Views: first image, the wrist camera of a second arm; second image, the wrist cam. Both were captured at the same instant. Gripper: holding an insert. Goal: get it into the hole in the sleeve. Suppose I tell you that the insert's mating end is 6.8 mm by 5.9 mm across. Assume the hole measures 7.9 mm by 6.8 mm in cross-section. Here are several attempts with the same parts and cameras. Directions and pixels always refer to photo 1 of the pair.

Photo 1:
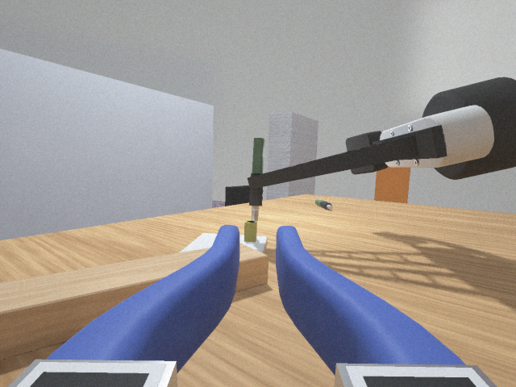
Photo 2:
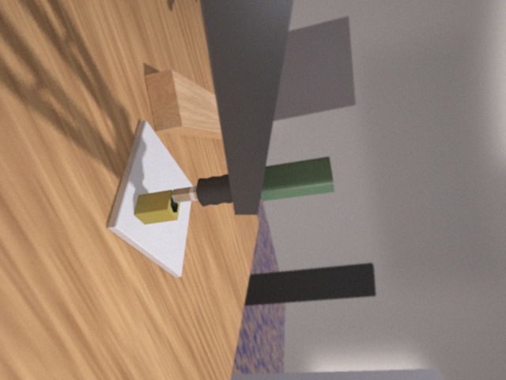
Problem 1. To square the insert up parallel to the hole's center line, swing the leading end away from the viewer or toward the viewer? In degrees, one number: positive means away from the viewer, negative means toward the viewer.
2
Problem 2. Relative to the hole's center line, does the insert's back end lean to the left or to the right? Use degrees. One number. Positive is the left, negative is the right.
-2
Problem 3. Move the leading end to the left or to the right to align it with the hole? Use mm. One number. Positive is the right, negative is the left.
-3.1
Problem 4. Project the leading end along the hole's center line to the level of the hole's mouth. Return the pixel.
x=254, y=222

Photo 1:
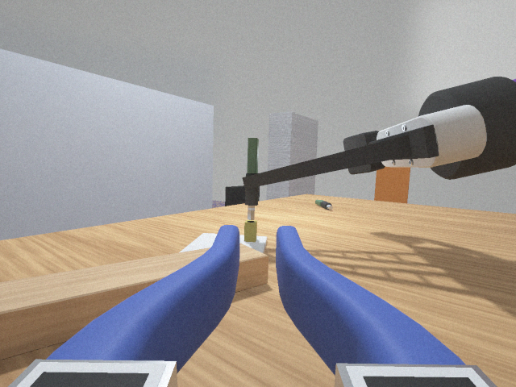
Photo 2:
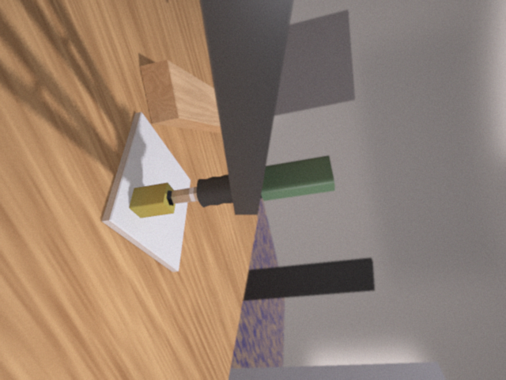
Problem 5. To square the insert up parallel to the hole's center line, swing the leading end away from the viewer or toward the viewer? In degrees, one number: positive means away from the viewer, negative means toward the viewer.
0
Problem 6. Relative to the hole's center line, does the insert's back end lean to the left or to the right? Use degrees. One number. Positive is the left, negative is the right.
0
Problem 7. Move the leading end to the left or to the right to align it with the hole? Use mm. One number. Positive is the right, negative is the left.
0.0
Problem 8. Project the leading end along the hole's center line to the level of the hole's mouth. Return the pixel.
x=251, y=221

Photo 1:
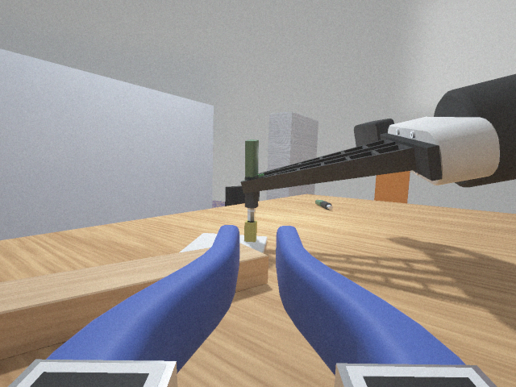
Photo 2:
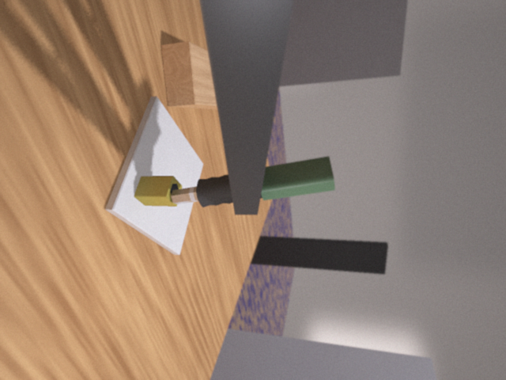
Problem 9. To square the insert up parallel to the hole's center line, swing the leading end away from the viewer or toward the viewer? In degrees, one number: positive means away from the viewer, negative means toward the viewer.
-10
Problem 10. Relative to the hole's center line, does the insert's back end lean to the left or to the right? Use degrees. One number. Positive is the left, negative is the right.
1
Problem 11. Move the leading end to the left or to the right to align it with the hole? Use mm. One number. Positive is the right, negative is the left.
-0.3
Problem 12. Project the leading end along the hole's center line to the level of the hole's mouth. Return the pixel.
x=251, y=220

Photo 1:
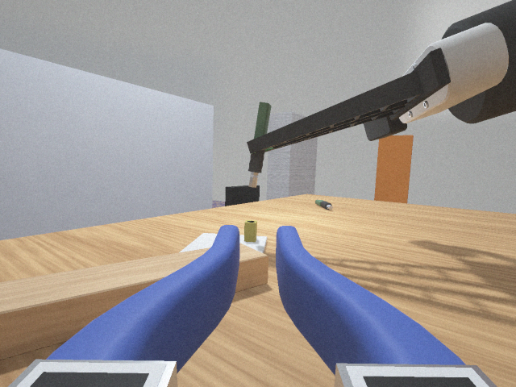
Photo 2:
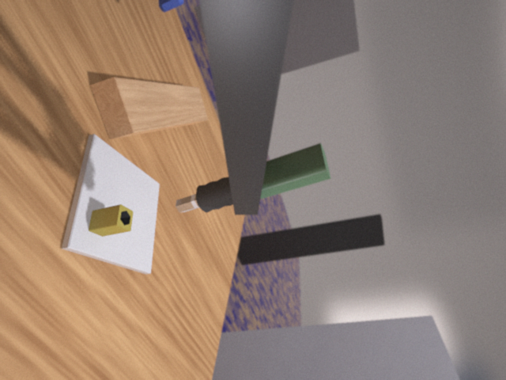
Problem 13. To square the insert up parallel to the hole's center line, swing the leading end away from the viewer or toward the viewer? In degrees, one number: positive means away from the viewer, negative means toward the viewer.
-3
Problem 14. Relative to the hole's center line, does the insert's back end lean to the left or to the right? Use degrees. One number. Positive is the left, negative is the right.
-7
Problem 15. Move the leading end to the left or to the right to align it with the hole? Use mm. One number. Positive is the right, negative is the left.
-0.4
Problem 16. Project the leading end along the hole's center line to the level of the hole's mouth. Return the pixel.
x=251, y=221

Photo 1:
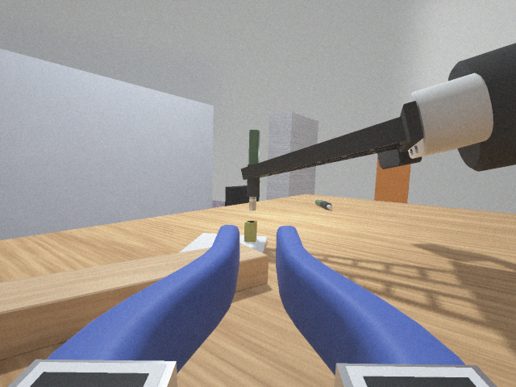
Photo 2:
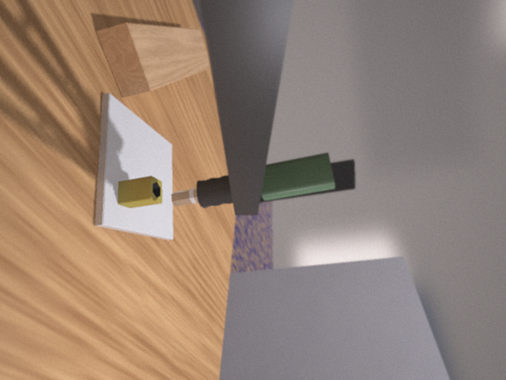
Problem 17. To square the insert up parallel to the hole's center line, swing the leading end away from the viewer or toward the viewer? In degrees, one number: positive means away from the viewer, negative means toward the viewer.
-2
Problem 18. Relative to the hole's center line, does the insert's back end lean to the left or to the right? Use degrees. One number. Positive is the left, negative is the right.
0
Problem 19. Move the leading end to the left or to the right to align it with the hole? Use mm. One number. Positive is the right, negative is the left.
-1.1
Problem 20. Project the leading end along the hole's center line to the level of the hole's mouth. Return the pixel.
x=252, y=220

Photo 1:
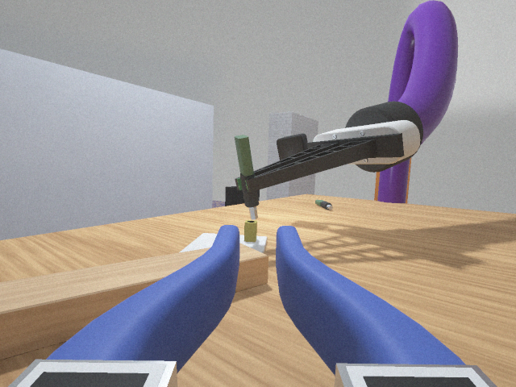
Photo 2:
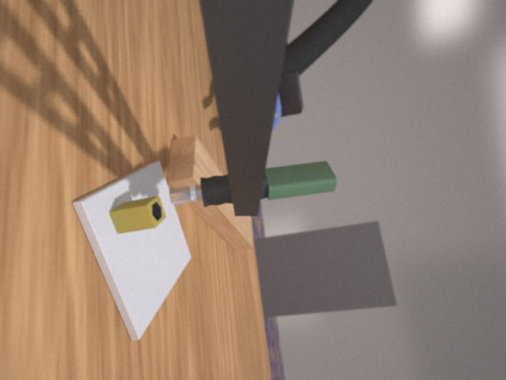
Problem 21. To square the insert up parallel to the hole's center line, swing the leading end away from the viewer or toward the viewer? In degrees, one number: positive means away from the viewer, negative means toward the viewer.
-16
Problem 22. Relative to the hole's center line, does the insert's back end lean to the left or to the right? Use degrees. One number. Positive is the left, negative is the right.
10
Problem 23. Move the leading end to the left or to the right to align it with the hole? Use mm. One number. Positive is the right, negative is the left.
-2.5
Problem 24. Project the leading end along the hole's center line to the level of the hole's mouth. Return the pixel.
x=254, y=223
